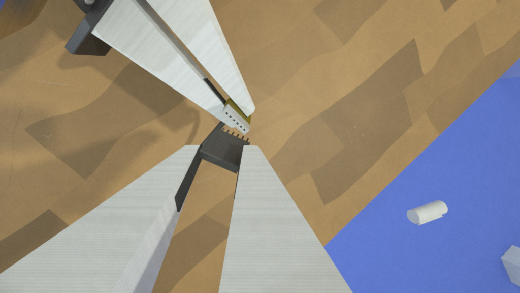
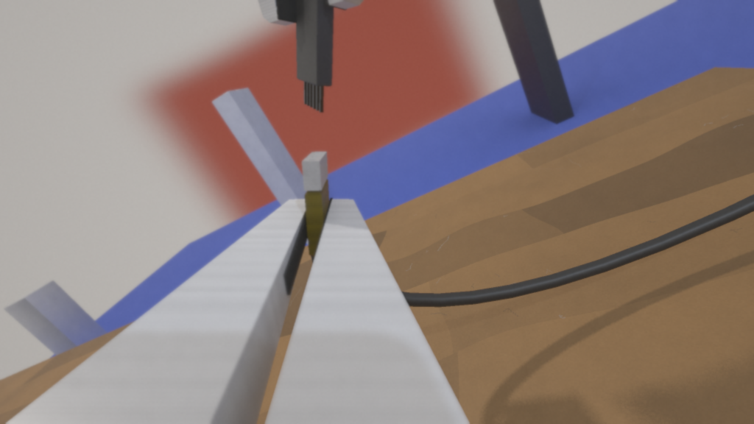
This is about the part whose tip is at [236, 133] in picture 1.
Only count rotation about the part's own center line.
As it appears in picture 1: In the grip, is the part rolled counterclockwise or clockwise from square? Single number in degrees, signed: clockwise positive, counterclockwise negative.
22
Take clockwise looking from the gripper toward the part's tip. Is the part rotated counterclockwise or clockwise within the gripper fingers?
Clockwise
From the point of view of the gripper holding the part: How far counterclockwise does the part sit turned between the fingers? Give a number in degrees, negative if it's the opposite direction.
-22
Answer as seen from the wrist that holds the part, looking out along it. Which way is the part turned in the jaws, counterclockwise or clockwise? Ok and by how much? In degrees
Clockwise, 22 degrees
